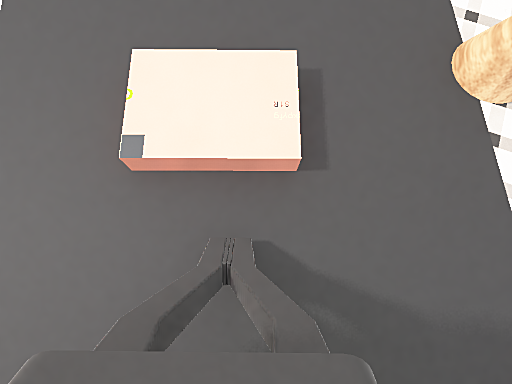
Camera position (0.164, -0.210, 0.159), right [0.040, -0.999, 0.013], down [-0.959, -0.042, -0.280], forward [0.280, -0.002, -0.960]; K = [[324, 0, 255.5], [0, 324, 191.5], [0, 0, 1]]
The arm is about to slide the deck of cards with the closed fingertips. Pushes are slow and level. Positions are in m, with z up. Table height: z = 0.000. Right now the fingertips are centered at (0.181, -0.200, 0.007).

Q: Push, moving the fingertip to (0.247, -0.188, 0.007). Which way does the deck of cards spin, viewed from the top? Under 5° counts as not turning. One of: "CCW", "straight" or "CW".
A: straight

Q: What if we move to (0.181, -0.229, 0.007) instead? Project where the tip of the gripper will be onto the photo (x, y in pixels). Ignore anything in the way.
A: (293, 250)
